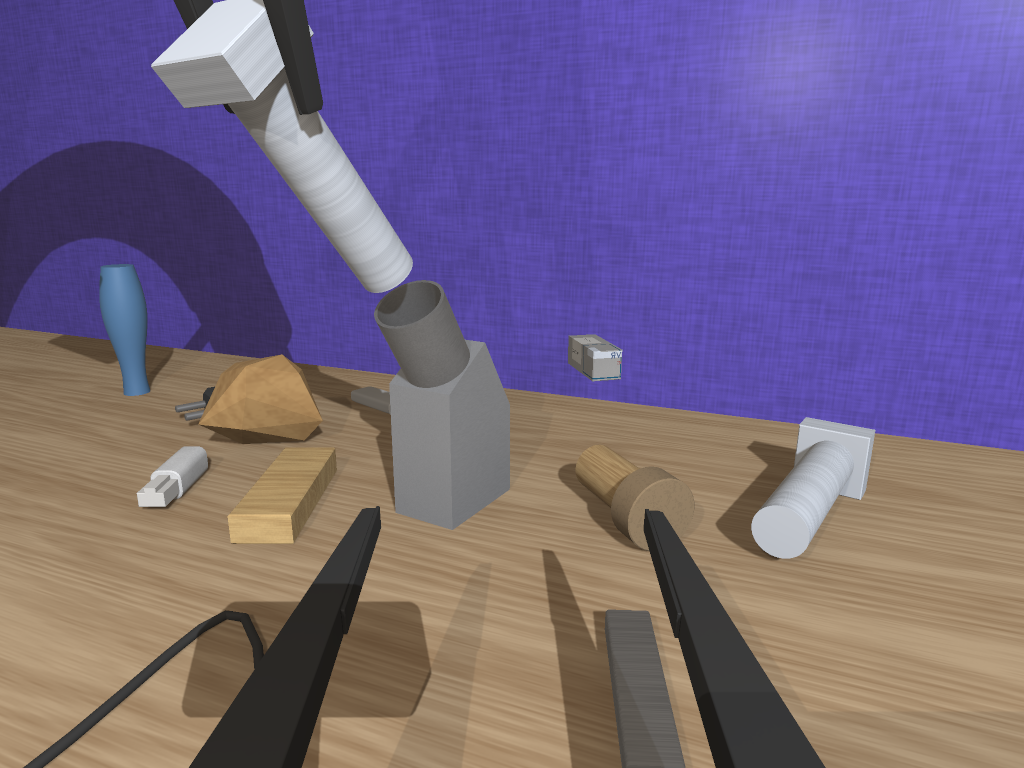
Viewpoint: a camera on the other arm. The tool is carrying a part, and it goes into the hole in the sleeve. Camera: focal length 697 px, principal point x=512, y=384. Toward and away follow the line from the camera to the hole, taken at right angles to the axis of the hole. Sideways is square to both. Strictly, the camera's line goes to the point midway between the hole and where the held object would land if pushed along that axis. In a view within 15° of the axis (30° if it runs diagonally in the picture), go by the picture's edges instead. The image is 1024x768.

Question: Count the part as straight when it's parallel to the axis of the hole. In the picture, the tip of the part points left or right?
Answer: right
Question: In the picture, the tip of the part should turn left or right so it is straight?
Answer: left
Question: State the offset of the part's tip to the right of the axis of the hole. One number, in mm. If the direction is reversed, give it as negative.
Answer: -2.1
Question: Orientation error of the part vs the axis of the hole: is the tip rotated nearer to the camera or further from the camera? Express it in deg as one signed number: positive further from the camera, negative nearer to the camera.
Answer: 5
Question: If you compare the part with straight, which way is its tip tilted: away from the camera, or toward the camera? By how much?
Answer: Away from the camera, 5 degrees
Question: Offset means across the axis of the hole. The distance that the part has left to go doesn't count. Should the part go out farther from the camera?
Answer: No
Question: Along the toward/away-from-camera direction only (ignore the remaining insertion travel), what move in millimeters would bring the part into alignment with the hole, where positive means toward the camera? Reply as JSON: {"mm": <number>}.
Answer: {"mm": 2.6}
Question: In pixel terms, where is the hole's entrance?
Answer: x=408, y=303
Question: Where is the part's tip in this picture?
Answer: x=387, y=271
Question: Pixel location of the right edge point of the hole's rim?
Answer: x=439, y=289
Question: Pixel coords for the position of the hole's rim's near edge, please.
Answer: x=417, y=320
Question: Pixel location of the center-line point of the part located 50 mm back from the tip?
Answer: x=314, y=165
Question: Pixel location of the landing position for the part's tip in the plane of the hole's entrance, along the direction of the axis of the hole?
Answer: x=402, y=302
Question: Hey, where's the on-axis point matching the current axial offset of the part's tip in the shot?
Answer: x=394, y=272
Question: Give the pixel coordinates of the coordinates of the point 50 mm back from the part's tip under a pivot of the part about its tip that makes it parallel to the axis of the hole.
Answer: x=329, y=151
